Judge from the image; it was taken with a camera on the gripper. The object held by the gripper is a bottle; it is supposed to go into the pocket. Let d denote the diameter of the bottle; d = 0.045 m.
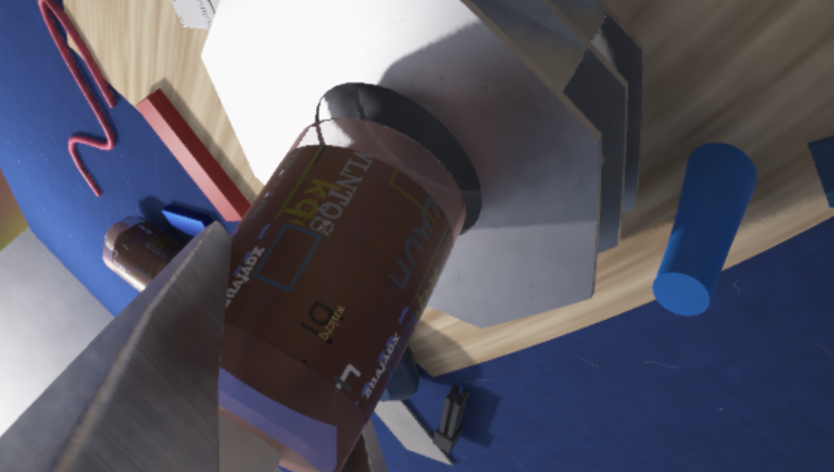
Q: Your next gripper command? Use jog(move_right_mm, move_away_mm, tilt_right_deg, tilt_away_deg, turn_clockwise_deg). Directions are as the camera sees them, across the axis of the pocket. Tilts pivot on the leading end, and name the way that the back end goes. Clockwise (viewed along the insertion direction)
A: jog(0.1, -0.1, -10, 1, 0)
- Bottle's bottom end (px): (380, 180)
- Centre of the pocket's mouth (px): (393, 165)
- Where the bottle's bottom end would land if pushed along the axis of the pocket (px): (393, 165)
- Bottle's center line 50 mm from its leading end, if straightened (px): (242, 332)
